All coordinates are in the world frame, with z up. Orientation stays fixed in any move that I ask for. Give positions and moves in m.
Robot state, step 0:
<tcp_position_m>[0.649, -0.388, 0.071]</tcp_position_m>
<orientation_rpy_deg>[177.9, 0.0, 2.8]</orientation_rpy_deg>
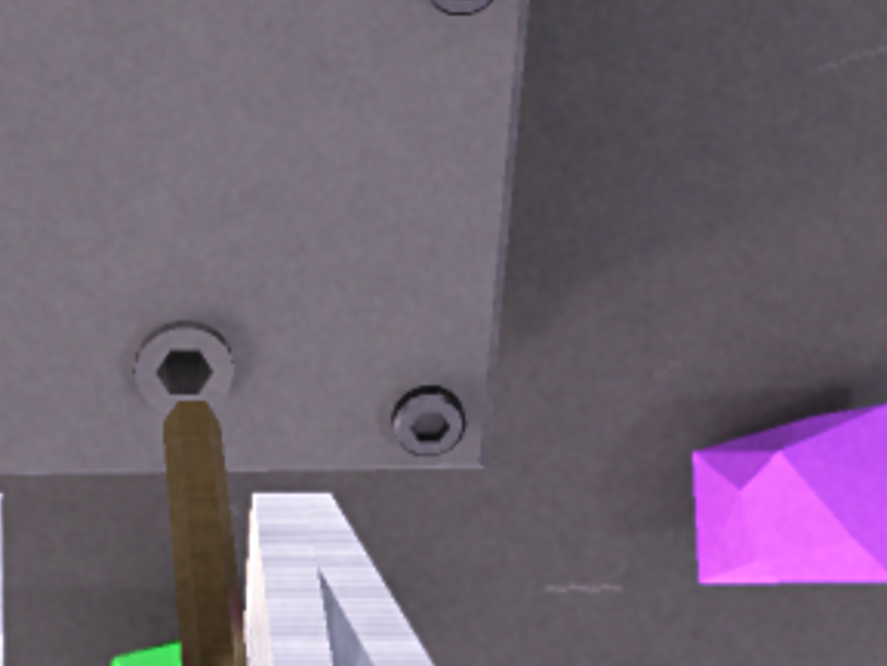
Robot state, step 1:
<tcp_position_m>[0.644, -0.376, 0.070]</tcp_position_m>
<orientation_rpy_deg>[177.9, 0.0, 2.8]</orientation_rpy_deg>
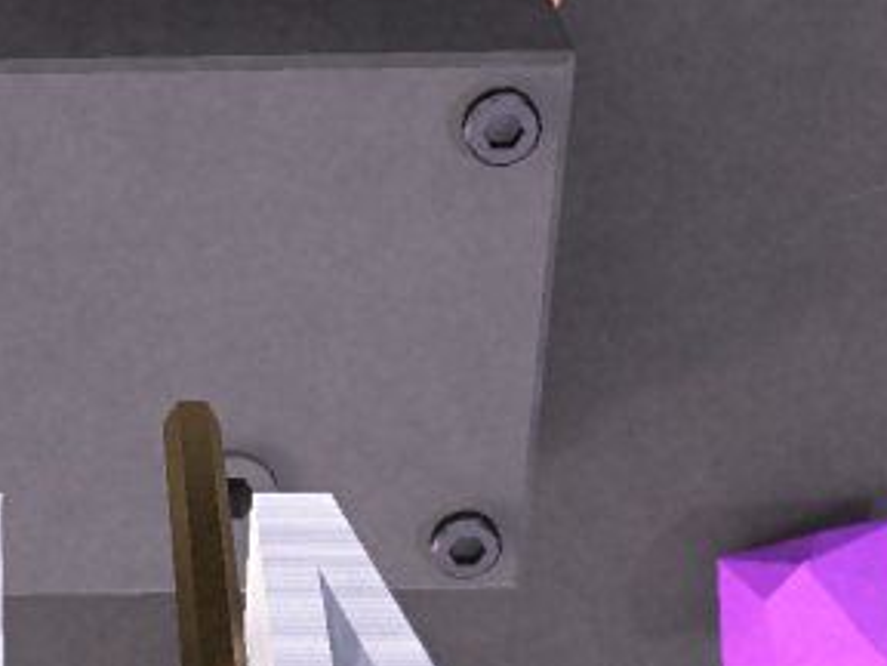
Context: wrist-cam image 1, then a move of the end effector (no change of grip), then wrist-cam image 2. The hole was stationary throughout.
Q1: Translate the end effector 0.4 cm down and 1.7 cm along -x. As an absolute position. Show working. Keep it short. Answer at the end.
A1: Now at [0.644, -0.376, 0.070]
Move by [-0.017, 0.000, -0.004]
x: 0.644 - 0.017 = 0.627
y: -0.376 + 0.000 = -0.376
z: 0.070 - 0.004 = 0.066
Final answer: [0.627, -0.376, 0.066]
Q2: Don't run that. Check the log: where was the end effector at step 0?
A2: [0.649, -0.388, 0.071]
